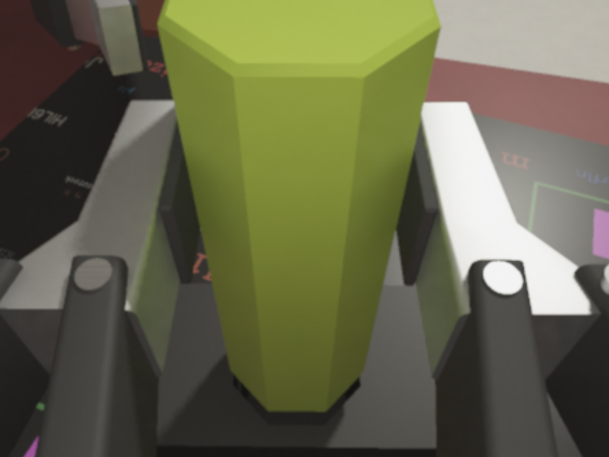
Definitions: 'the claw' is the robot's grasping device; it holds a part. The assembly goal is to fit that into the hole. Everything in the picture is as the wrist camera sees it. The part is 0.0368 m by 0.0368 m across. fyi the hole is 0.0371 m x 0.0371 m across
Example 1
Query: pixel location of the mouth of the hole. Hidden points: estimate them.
[297, 360]

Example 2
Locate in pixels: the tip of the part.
[297, 346]

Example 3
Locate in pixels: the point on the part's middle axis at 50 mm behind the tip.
[297, 245]

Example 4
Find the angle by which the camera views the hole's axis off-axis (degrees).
23°

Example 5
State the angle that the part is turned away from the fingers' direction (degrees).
90°

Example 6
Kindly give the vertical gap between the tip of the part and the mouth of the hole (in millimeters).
9.4 mm

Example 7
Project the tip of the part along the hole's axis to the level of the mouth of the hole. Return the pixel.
[297, 359]

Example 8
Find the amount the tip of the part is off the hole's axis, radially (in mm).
0.1 mm

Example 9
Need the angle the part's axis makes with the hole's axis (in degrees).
0°
